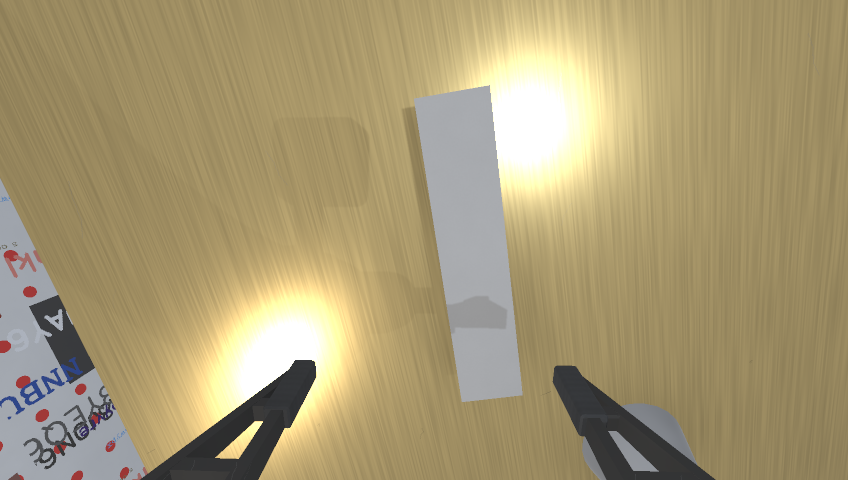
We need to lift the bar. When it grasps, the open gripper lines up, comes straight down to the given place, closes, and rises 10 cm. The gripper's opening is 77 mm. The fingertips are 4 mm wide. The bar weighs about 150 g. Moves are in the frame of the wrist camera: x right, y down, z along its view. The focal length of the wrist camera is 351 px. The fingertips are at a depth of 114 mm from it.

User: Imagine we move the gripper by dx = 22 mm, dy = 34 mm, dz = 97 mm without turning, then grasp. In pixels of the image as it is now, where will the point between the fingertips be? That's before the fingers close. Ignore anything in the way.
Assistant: (465, 367)

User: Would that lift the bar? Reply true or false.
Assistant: true
